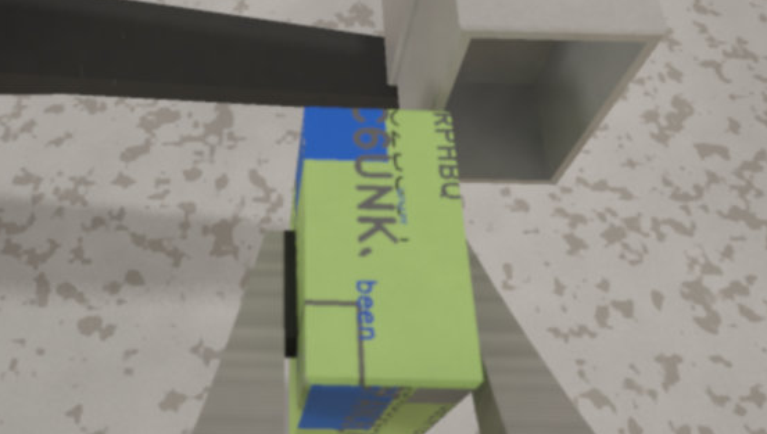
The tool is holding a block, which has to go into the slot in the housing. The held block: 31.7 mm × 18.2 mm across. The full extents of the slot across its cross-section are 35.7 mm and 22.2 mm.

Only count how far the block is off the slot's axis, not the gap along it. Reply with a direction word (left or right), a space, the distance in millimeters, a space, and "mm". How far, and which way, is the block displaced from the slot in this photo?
left 23 mm
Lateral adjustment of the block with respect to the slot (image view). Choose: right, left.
Right
